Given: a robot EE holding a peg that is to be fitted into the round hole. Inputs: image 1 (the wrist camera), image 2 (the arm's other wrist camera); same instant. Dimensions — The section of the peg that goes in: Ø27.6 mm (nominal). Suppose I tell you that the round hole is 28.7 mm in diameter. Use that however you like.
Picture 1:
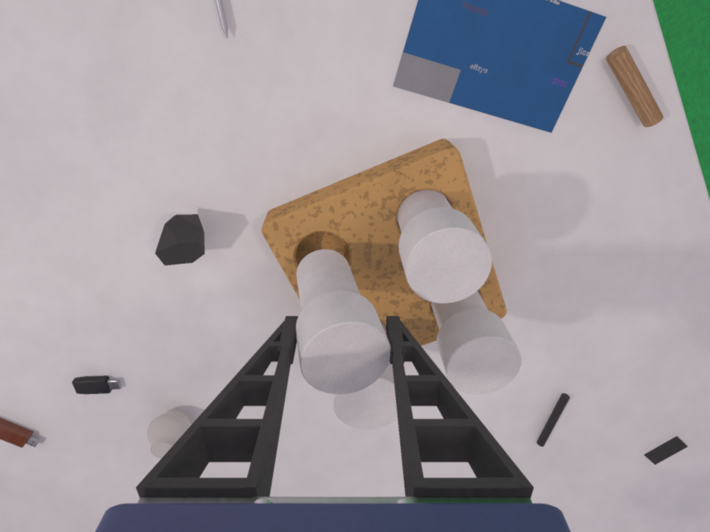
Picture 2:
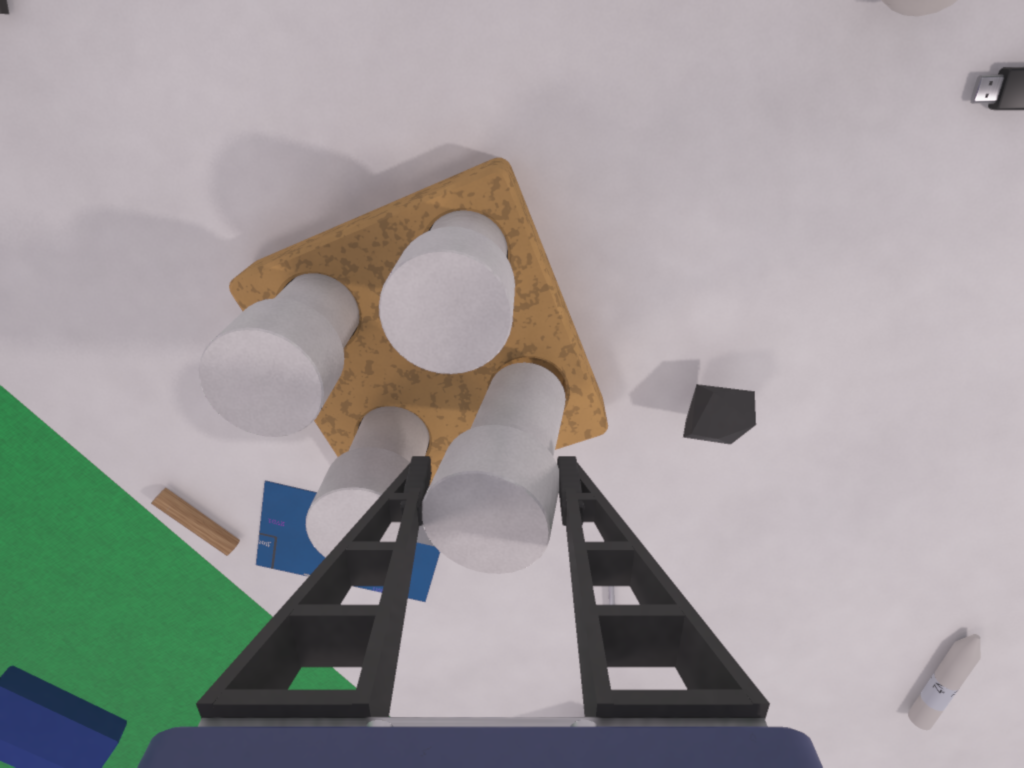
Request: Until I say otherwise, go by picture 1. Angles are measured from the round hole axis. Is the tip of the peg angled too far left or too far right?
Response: Too far left
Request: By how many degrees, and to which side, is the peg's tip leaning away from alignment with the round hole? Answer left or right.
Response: 9 degrees, left
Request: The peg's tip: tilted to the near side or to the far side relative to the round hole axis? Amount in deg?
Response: far side, 1 deg
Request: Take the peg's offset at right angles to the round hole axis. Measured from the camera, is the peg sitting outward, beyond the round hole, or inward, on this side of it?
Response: Outward
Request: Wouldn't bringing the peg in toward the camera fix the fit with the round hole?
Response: Yes
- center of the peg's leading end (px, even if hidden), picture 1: (322, 271)
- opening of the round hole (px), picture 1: (322, 257)
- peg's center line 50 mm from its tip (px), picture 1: (338, 328)
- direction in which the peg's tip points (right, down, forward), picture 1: [-0.19, -0.46, 0.87]
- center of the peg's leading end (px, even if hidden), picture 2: (527, 394)
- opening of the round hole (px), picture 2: (528, 392)
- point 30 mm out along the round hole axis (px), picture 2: (527, 437)
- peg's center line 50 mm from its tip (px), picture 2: (499, 478)
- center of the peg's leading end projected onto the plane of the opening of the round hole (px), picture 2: (527, 383)
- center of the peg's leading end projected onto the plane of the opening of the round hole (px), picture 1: (323, 264)
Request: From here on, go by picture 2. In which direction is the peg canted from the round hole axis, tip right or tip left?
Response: right
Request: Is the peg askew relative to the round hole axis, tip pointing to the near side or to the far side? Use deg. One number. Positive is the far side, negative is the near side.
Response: 0
